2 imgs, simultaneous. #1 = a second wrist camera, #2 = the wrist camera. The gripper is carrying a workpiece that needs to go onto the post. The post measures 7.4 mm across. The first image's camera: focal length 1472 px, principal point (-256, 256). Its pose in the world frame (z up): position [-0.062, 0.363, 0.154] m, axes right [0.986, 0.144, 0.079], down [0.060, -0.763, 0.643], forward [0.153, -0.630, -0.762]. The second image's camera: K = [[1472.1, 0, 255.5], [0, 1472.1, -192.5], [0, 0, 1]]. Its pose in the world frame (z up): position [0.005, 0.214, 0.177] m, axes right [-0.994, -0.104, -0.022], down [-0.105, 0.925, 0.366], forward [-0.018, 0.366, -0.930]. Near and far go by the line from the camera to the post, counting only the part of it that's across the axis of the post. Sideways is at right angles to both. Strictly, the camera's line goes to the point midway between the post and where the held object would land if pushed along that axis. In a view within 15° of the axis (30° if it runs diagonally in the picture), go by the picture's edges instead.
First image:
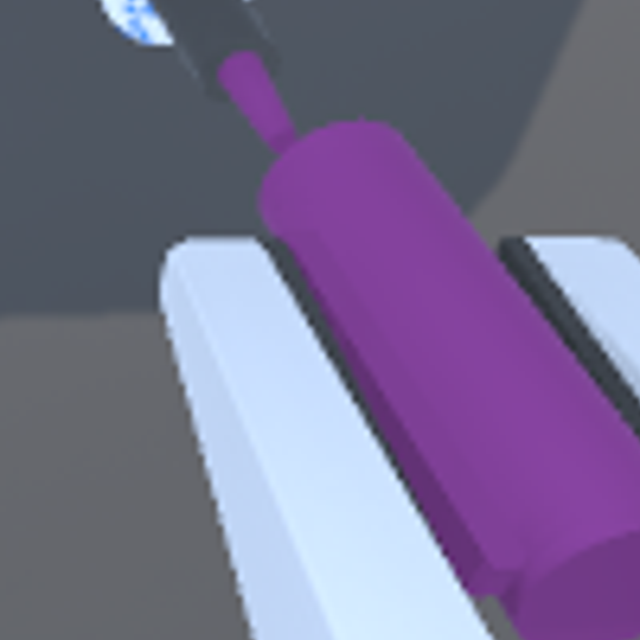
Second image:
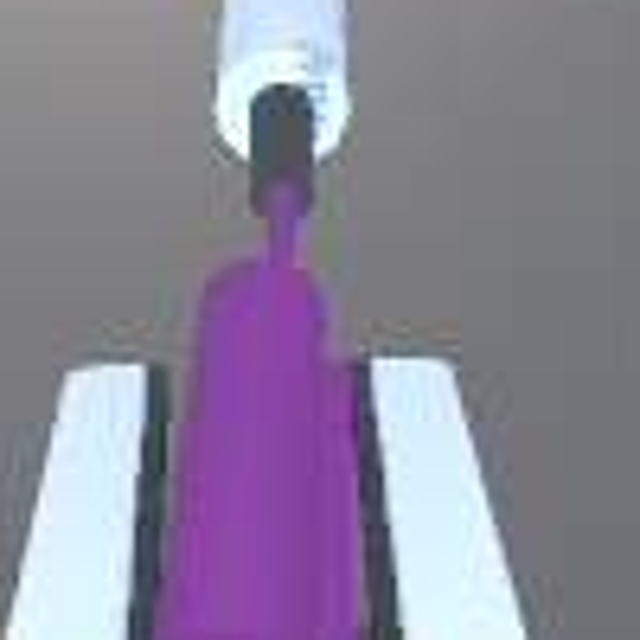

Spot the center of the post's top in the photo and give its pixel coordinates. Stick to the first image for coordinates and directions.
(283, 141)

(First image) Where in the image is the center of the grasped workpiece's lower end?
(332, 180)

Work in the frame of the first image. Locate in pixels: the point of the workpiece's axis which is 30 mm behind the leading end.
(544, 485)

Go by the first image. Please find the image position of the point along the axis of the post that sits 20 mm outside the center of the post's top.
(389, 314)

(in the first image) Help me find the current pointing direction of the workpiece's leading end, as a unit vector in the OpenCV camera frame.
[-0.12, -0.64, 0.76]

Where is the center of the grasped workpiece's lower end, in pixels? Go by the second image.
(262, 306)

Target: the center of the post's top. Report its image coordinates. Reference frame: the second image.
(280, 262)

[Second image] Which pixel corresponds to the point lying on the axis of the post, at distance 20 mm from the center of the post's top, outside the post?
(279, 423)

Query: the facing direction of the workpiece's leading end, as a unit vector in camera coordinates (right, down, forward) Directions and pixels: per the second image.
[0.06, -0.36, 0.93]

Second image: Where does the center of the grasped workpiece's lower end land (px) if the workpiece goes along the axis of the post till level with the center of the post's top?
(263, 265)

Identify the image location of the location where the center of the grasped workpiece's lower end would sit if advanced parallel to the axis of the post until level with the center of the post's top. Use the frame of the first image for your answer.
(304, 136)

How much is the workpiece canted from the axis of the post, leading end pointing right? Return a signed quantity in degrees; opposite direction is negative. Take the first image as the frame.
-2

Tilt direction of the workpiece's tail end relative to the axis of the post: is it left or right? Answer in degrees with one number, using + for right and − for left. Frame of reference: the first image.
2

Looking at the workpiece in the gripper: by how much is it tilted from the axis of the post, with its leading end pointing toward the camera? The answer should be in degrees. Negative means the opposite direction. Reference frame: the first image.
2

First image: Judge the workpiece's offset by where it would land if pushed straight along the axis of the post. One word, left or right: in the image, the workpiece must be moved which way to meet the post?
left

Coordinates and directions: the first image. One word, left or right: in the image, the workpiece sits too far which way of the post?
right
